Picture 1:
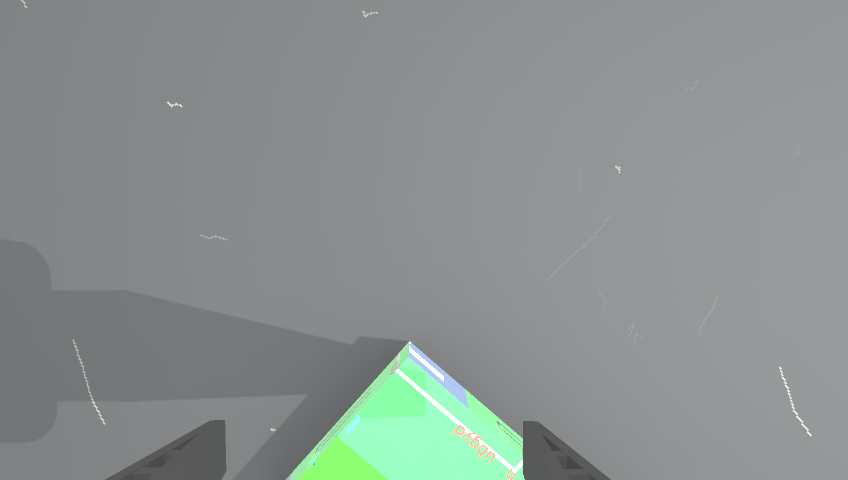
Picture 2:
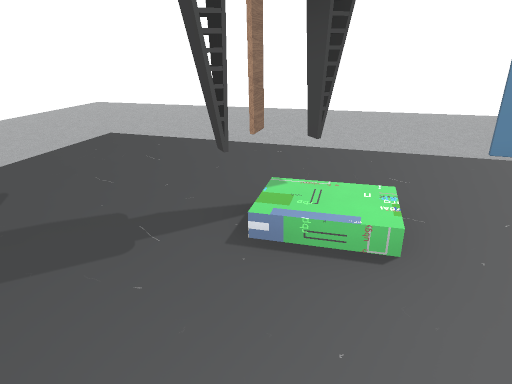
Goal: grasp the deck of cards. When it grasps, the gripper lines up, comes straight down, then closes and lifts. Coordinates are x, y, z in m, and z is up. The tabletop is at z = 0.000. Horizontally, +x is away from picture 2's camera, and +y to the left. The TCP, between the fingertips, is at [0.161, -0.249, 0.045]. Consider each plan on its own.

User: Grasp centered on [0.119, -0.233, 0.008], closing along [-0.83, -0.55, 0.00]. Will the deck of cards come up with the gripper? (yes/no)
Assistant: no

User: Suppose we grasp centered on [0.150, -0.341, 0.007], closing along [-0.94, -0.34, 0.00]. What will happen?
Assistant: The fingers miss it, and close on air.

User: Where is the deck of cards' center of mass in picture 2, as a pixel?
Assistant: [326, 210]

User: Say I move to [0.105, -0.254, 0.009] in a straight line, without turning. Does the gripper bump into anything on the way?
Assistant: Yes
